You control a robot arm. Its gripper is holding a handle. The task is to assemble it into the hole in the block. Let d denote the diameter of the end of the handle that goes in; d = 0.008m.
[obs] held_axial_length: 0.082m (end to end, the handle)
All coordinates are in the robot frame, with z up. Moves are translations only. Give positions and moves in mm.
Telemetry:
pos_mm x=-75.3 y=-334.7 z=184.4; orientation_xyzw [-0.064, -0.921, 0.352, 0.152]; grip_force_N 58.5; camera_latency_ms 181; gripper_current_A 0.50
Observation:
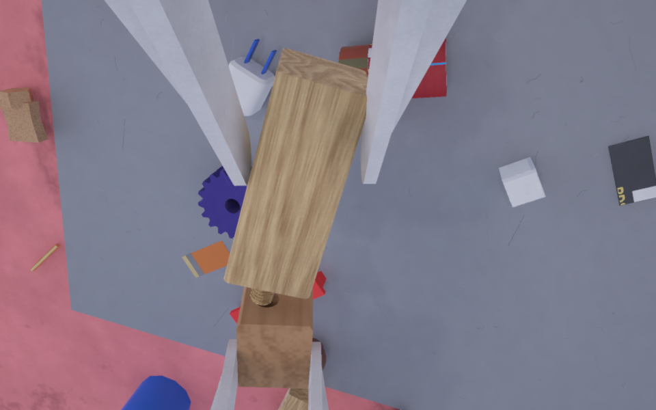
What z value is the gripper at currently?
184.4 mm
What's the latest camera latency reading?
181 ms
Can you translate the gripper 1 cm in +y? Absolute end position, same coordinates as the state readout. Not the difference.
x=-75.3 y=-324.7 z=184.4
